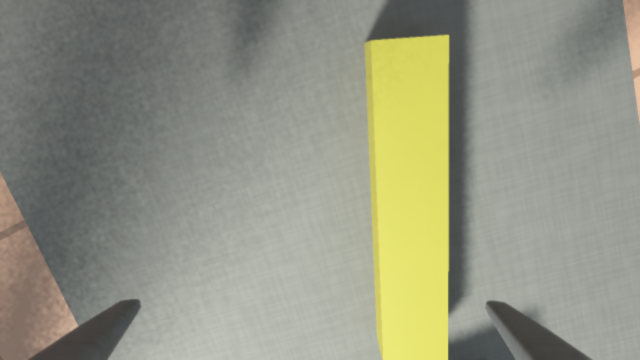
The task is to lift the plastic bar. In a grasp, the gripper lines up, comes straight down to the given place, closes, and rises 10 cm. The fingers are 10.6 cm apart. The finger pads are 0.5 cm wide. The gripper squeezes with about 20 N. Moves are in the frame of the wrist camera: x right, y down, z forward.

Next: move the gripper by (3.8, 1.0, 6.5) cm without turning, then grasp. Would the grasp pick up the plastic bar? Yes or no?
Yes

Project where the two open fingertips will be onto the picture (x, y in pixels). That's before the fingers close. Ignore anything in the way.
(281, 286) and (516, 287)

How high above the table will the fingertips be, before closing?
0.5 cm
